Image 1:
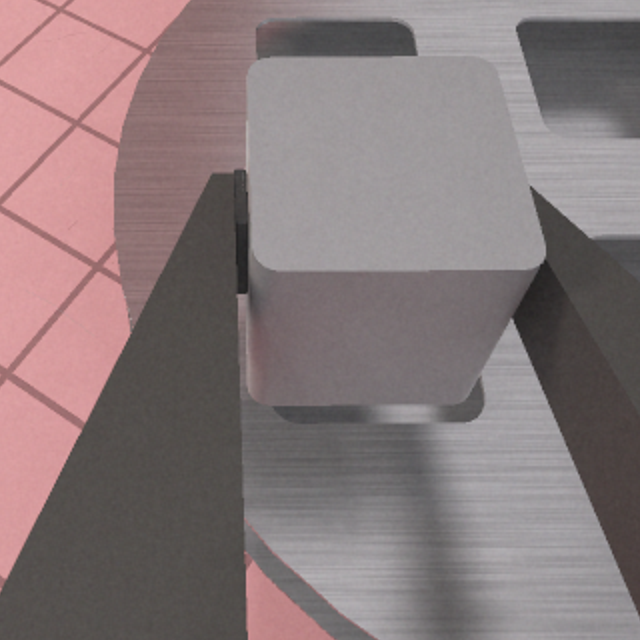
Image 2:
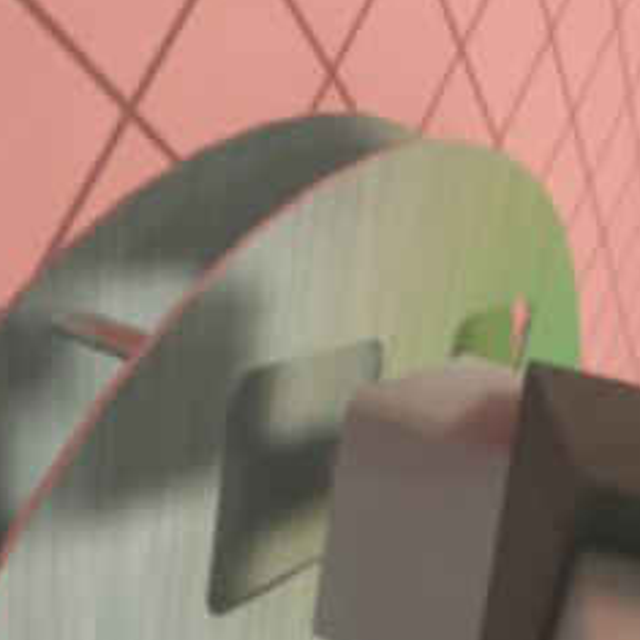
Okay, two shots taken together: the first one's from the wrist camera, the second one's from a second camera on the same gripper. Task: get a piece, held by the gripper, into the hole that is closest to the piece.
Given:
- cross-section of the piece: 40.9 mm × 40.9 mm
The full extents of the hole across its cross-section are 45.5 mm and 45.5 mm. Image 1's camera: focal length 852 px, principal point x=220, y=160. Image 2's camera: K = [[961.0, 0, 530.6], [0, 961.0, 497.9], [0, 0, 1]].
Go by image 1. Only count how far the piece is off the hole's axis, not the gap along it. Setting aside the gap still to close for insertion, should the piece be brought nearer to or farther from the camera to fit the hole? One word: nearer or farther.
farther
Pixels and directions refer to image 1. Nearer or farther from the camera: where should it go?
farther
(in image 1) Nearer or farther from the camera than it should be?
nearer
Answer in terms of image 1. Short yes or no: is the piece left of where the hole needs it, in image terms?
Yes
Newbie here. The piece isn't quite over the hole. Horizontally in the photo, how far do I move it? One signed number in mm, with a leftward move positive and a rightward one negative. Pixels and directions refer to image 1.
-4.7 mm
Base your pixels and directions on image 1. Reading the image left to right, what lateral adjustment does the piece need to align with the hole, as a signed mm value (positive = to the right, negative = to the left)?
+4.7 mm
